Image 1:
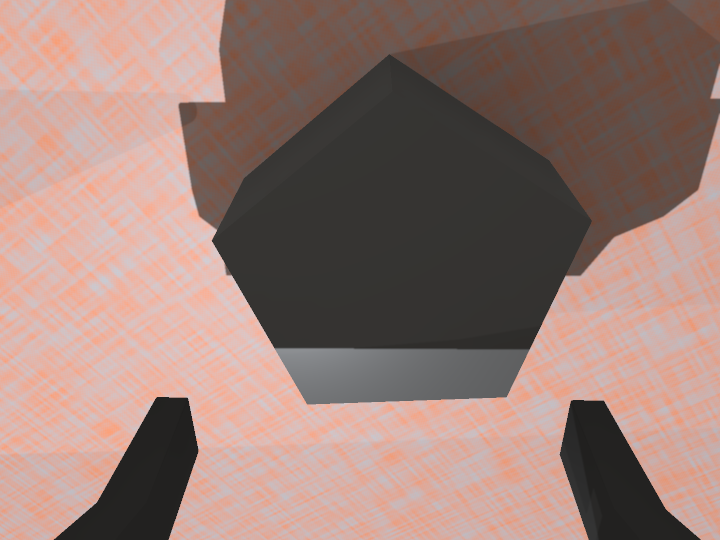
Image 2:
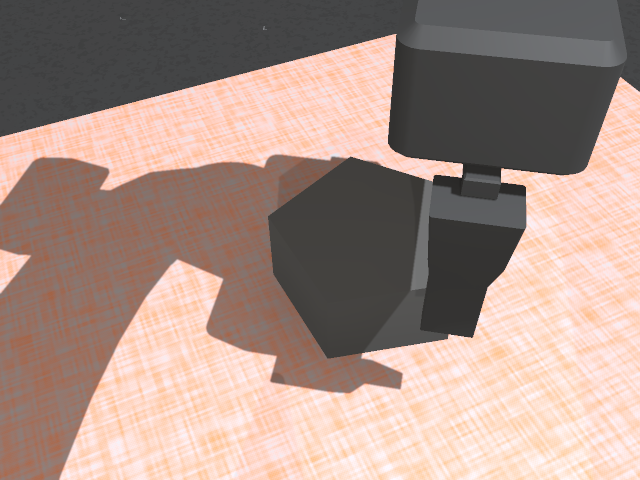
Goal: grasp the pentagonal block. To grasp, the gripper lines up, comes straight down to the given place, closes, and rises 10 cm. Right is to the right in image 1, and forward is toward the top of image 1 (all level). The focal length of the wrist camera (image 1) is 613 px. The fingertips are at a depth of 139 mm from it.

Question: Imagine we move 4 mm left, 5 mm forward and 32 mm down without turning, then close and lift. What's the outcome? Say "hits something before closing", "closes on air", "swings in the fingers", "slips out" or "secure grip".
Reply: secure grip
